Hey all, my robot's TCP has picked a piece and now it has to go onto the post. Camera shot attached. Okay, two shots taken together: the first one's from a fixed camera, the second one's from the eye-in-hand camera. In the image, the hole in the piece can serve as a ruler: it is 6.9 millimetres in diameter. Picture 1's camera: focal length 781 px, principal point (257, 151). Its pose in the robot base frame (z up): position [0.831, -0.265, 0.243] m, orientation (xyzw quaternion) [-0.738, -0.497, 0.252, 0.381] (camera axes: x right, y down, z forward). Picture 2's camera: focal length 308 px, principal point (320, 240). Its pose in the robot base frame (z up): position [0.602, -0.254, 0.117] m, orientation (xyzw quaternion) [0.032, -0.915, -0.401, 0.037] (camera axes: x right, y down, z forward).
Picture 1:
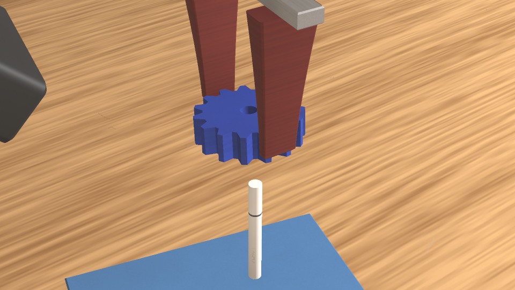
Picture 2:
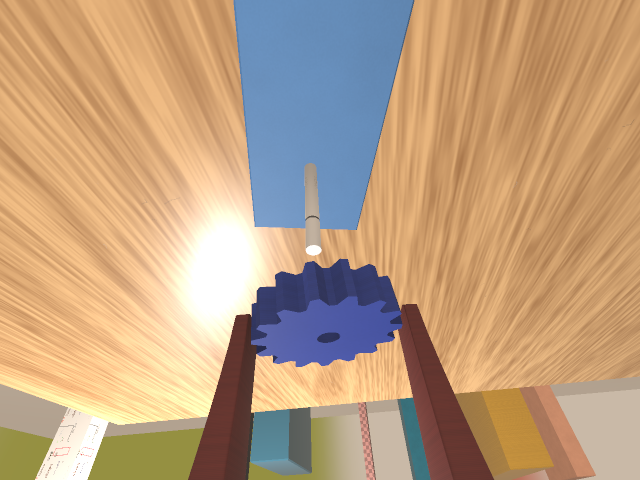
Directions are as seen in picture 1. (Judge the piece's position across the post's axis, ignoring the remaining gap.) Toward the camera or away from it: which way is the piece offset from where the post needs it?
Away
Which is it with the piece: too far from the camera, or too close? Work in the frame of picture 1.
Too far from the camera, 1.5 mm.
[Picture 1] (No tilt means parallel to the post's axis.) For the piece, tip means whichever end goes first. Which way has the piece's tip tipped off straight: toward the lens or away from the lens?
Toward the lens, by 5°.
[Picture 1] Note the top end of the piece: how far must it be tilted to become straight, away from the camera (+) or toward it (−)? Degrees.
-5°
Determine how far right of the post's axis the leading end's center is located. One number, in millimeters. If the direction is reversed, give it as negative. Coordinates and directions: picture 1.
-2.3
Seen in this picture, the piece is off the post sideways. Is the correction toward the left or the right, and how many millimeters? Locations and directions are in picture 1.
Toward the right, 2.3 mm
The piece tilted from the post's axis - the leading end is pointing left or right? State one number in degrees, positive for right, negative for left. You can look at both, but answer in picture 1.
2
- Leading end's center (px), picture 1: (249, 135)
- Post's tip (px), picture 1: (255, 183)
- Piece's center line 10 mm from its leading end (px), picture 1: (249, 113)
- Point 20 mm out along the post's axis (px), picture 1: (255, 144)
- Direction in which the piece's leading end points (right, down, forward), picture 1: [0.03, 0.86, 0.51]
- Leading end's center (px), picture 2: (323, 302)
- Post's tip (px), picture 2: (313, 250)
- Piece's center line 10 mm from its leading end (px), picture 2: (327, 332)
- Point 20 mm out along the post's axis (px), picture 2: (315, 296)
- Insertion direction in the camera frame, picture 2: [-0.04, -0.74, 0.68]
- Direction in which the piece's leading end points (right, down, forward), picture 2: [-0.13, -0.74, 0.66]
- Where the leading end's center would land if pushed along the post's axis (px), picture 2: (320, 247)
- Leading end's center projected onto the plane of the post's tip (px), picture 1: (249, 181)
